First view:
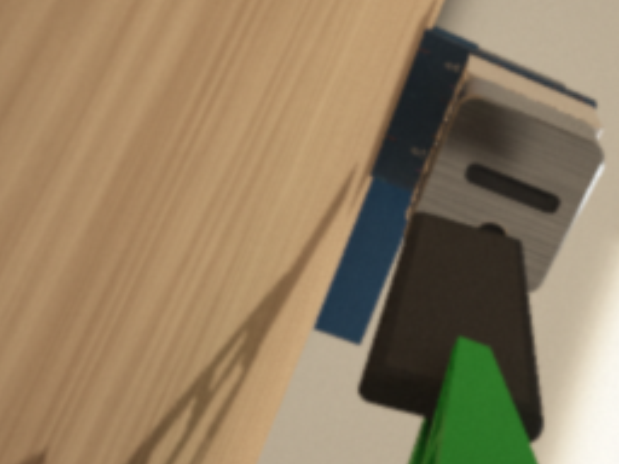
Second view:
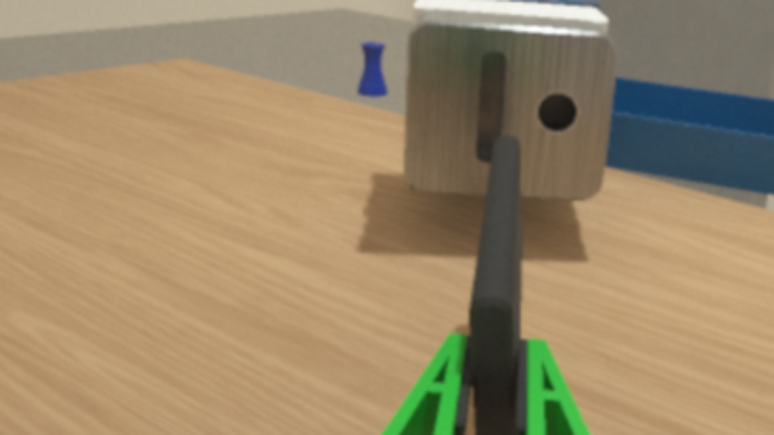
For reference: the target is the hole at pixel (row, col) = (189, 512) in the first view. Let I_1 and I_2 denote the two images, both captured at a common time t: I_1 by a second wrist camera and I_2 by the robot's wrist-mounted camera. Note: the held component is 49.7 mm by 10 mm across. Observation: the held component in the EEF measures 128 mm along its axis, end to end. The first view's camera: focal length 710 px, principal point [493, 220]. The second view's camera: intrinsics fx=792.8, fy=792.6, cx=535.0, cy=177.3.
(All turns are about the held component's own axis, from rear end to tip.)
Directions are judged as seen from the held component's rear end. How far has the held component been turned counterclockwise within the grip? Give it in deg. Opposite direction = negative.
6
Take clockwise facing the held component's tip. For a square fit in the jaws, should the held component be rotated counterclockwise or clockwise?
Counterclockwise
